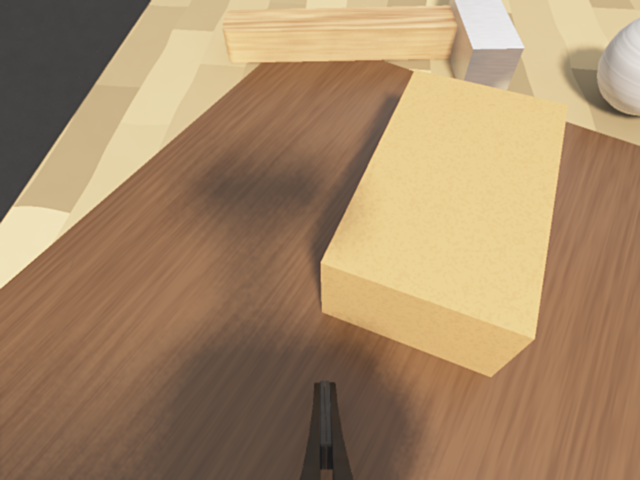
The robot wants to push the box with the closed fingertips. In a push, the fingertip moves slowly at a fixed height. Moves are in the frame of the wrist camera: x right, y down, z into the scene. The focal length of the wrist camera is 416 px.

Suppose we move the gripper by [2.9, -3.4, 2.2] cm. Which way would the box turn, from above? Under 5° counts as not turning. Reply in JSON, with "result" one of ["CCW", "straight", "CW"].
{"result": "straight"}
